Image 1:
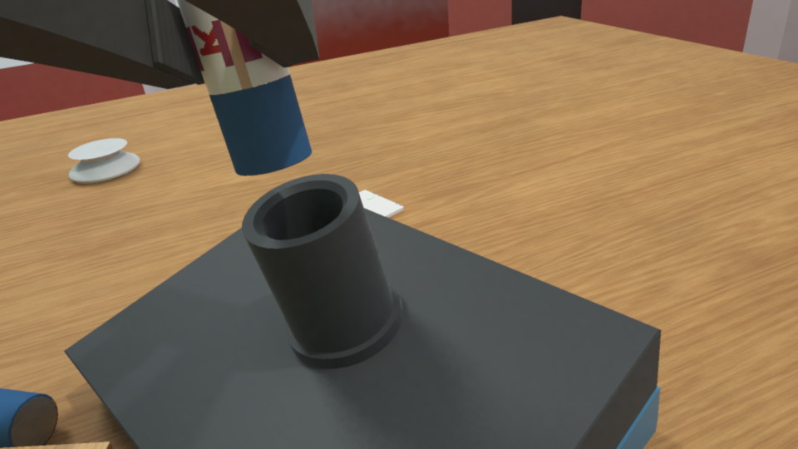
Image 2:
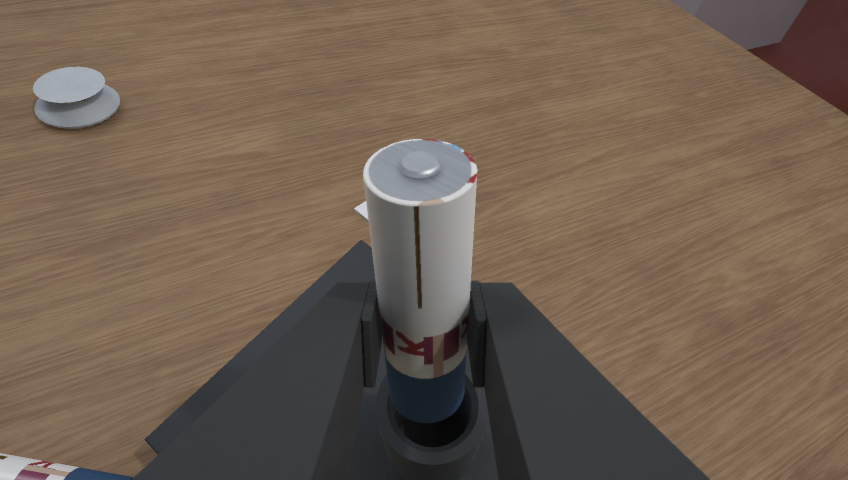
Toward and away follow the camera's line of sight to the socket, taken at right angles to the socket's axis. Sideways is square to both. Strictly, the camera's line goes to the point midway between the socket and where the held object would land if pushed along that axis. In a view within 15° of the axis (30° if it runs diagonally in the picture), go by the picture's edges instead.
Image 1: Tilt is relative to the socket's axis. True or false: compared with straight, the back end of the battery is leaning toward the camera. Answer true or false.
false

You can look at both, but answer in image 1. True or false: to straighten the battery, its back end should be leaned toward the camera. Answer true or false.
true

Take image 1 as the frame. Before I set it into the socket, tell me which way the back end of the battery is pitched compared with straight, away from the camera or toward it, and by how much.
Away from the camera by 13°

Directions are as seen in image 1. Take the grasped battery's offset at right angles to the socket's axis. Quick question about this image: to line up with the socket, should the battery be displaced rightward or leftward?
It should be displaced rightward.

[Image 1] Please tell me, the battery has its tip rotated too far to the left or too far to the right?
Too far to the left.

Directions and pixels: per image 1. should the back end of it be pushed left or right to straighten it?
left

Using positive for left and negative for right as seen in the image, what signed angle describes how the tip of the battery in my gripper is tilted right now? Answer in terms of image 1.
5°
